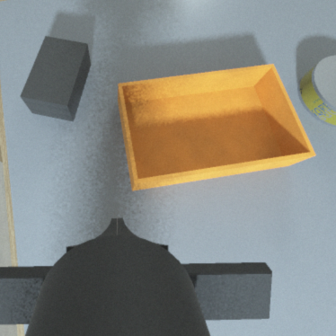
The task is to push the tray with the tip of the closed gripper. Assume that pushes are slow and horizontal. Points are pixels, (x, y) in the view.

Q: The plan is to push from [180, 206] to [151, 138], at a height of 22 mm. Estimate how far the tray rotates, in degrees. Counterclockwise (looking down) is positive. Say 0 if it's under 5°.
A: -23
